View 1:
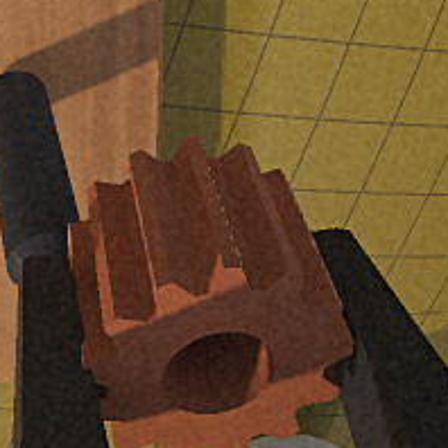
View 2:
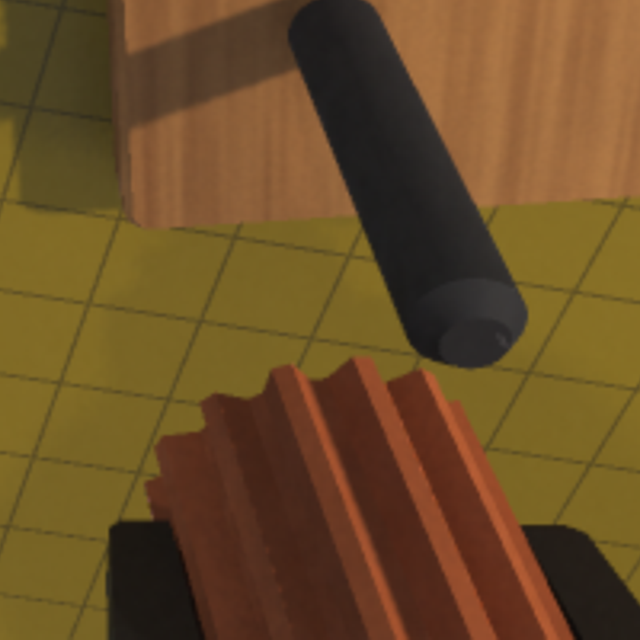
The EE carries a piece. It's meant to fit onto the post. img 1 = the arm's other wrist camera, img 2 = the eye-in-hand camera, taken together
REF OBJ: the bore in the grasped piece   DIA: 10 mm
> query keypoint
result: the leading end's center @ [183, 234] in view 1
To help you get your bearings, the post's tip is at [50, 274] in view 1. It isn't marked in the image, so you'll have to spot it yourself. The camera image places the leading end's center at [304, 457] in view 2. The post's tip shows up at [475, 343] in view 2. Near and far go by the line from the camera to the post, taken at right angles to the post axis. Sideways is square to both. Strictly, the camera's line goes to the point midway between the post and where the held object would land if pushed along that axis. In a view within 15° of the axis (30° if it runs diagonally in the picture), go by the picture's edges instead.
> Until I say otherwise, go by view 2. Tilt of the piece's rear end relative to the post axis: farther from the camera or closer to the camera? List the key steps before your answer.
Leading end at [304, 457]
10 mm back along its center line: [357, 603]
If it were straight, that would be at [344, 595]
The difference has a component of 12.7 px farther from the camera
At about 9.54 px/mm, that's 12.7 / 9.54 = 1.3 mm
Its rear end leans asin(1.3 / 10) = 7° that way, so its leading end points closer to the camera
Final answer: farther
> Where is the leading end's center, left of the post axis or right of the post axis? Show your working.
Leading end at [304, 457], post at [475, 343]
Gap along the axis ≈ 3.6 mm
Pushed straight on, it lands at [291, 413]
Its miss has a component of 198.1 px left
Scale that way ≈ 13.56 px/mm
Offset = 198.1 / 13.56 = 14.6 mm
Final answer: left
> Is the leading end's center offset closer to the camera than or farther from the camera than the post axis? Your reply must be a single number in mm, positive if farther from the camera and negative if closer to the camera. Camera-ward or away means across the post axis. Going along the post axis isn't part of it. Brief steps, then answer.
View 2: leading end at [304, 457], post at [475, 343]
View 1: leading end at [183, 234], post at [50, 274]
Let g be the gap along the axis, d the offset away from view 2's camera, and s the offset to the right in view 2
s ≈ -14.6 mm
In view 2 it looks 3.6 mm out along the axis: 0.8 g + 0.6 d + 0.05 s = 3.6
In view 1 it looks -0.8 mm out along the axis: 0.69 g - 0.72 d + 0.11 s = -0.8
Solving: g = 3.6 mm, d = 2.4 mm
Final answer: 2.4
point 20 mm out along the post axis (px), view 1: [77, 407]
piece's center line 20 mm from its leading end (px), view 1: [213, 354]
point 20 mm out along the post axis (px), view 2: [603, 624]
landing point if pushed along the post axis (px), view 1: [175, 213]
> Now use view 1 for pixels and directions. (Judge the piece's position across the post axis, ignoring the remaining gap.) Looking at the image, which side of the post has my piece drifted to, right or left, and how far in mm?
Right, 14.4 mm
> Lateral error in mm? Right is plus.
14.4 mm
